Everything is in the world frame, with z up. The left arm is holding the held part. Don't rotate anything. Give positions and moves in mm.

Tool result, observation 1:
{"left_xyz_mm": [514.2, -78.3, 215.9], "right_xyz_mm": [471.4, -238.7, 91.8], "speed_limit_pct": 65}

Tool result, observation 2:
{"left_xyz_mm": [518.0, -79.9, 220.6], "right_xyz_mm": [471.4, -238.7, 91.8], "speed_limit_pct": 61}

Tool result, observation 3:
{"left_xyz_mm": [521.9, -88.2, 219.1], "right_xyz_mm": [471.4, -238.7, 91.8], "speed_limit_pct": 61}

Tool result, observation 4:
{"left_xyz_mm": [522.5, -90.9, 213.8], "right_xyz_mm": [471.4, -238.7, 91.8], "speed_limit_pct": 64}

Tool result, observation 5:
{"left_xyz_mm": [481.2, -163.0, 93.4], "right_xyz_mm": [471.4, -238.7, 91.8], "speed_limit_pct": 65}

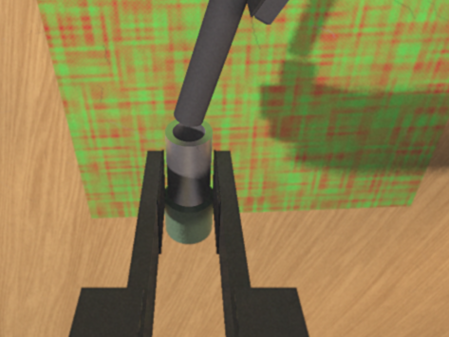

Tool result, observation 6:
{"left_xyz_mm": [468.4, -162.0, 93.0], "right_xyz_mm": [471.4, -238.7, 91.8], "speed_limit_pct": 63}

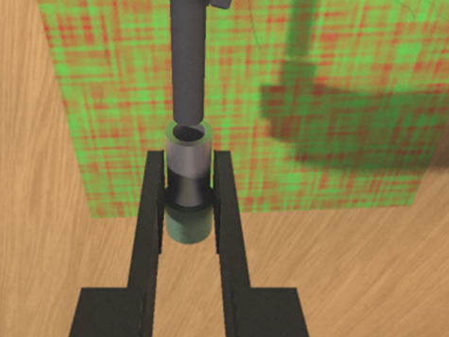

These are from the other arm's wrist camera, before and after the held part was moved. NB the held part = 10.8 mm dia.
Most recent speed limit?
63%
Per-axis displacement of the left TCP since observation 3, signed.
[-53.5, -73.8, -126.1]
